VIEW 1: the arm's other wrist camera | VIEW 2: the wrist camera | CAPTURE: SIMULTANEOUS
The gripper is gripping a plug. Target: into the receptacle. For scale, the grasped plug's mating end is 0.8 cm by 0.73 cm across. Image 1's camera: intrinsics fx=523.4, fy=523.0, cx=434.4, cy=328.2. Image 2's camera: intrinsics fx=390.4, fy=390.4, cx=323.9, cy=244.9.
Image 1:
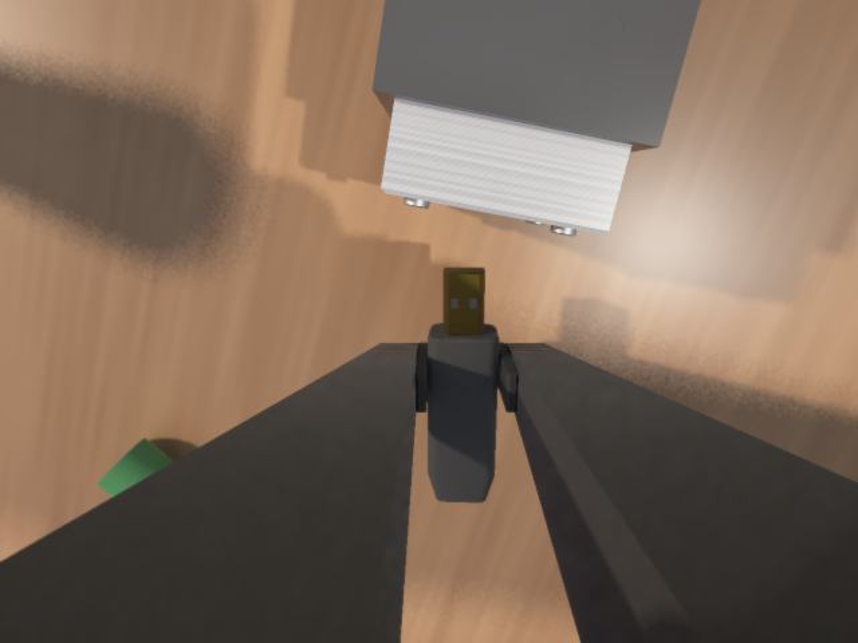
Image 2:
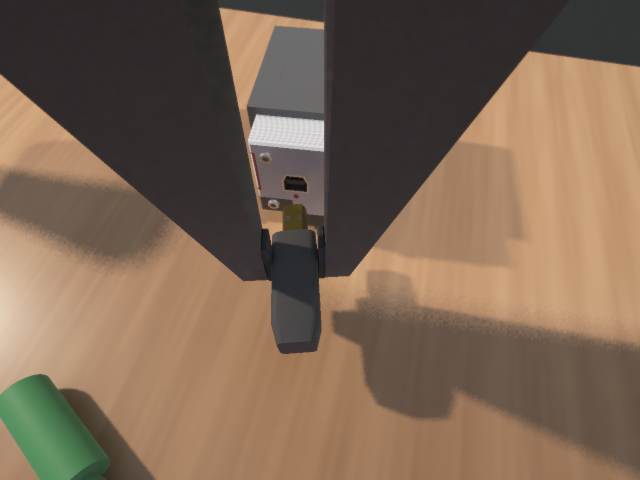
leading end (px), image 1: x=464, y=269
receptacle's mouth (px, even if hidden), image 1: x=467, y=206
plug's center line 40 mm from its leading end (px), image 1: x=461, y=459
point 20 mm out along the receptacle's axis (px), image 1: x=447, y=310
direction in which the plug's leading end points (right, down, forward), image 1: [0.00, -0.97, -0.26]
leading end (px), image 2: x=294, y=210
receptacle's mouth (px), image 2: x=295, y=183
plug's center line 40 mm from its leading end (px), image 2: x=296, y=323
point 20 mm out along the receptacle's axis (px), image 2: x=285, y=230
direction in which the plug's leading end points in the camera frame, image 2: [-0.06, -0.85, 0.53]
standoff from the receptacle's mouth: 12 mm
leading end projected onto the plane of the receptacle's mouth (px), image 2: x=300, y=184
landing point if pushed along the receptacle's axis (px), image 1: x=476, y=208
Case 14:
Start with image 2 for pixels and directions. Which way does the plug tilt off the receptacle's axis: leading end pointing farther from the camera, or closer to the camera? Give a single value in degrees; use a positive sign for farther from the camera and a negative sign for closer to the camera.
2
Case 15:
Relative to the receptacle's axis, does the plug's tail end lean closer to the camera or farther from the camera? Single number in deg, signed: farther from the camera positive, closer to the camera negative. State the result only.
-2
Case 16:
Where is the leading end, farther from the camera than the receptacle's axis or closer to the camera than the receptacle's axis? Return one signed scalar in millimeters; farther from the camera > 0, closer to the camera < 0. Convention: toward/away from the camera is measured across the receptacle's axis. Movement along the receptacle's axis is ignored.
0
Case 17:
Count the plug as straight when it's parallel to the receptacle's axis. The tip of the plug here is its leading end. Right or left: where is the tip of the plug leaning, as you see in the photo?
left
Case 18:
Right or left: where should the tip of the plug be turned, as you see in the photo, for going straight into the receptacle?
right
